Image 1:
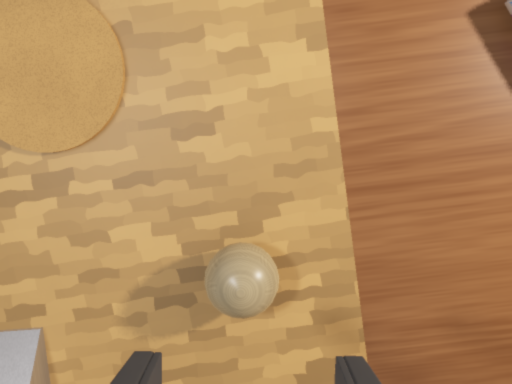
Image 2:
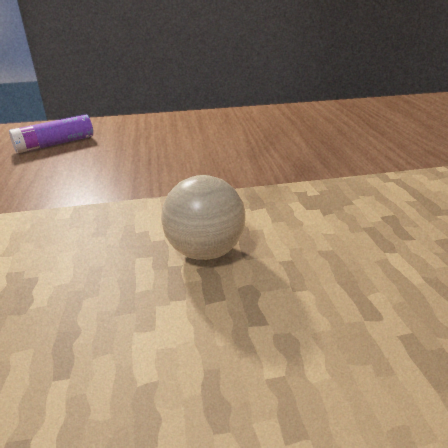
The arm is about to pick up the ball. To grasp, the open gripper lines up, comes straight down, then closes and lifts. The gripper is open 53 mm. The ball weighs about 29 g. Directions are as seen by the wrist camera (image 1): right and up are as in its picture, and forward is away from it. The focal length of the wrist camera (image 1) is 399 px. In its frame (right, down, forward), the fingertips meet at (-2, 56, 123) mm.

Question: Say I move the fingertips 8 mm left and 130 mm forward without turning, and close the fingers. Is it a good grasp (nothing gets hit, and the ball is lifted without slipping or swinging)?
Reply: Yes

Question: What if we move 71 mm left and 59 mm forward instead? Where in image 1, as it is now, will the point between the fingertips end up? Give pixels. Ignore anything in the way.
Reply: (94, 314)

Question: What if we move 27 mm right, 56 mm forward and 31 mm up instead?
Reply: (311, 246)

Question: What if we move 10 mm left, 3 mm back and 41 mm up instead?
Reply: (216, 242)

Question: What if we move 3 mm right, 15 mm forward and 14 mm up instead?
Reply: (259, 312)
